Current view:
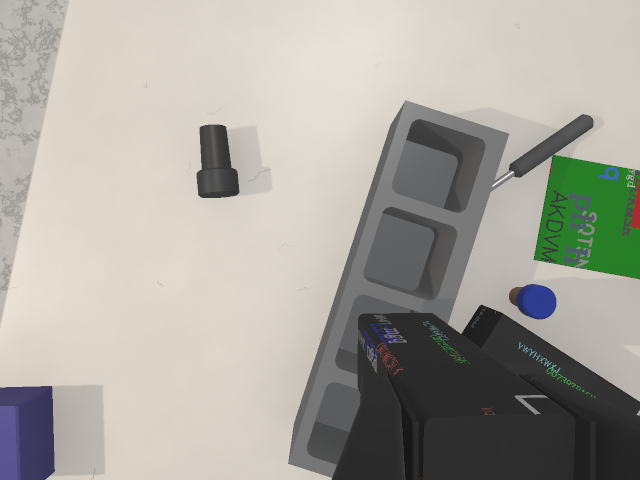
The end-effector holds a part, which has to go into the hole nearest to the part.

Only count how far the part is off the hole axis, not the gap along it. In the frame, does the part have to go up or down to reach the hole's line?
It has to go down in the frame.
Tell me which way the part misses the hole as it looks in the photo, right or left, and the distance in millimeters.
Right, 2.6 millimeters
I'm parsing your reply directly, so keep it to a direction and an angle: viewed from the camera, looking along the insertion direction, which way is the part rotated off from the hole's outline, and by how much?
counterclockwise 18°
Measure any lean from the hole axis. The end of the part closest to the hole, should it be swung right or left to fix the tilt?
It should be swung right.
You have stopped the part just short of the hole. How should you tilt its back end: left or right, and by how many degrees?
Left, 4°
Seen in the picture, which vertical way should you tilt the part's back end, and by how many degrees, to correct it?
Up, 4°
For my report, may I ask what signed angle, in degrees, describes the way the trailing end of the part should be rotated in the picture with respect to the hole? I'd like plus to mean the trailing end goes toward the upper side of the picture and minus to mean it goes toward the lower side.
+4°
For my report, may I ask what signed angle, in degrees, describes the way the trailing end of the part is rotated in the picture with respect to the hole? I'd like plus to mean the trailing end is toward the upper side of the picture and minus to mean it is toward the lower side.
-4°
